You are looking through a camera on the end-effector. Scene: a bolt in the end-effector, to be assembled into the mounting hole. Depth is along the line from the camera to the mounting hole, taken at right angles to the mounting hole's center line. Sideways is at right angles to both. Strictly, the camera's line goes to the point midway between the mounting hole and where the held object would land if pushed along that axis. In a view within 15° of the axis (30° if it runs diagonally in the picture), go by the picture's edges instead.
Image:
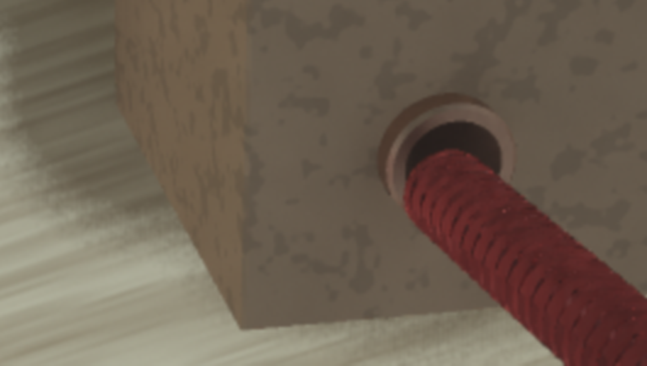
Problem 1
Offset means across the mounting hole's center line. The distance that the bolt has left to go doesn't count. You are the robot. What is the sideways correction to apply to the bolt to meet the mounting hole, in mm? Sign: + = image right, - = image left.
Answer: +2.0 mm
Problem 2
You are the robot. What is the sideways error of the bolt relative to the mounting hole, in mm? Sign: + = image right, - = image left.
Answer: -2.0 mm
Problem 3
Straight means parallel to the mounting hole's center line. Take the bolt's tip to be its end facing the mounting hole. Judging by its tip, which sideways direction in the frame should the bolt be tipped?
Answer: Right
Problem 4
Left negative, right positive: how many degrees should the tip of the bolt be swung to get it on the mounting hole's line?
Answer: 5.3°
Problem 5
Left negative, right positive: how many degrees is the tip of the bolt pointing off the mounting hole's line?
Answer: -5.3°
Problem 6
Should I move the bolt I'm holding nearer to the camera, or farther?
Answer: I should move it farther.
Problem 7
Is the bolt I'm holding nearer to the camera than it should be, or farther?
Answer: It's nearer than it should be.
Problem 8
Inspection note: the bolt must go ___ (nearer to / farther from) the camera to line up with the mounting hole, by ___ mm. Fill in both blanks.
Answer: Farther from, 2.0 mm
